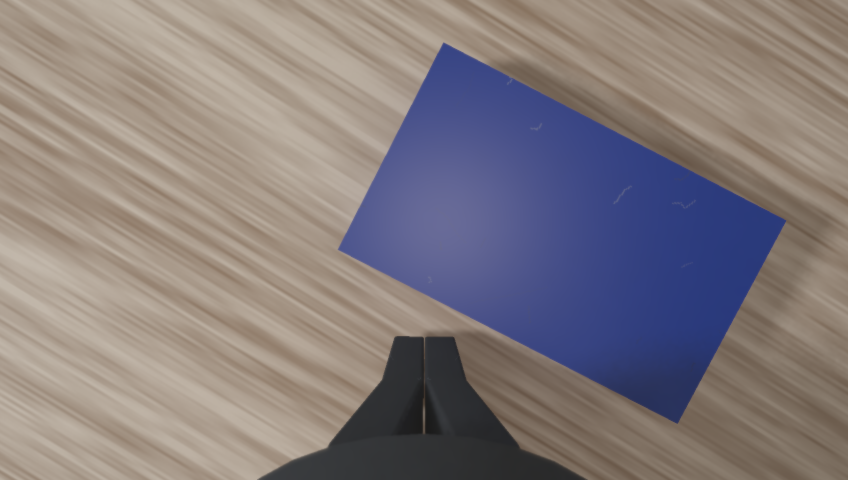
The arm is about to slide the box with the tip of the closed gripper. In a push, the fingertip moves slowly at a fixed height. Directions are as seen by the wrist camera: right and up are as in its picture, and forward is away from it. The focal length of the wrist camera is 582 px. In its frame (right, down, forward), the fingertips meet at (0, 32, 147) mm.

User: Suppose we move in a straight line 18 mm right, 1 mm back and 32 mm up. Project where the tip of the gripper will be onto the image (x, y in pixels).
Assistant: (496, 241)

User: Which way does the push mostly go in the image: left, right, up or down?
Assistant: up

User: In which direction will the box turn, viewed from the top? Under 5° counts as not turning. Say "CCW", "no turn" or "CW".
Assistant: CW
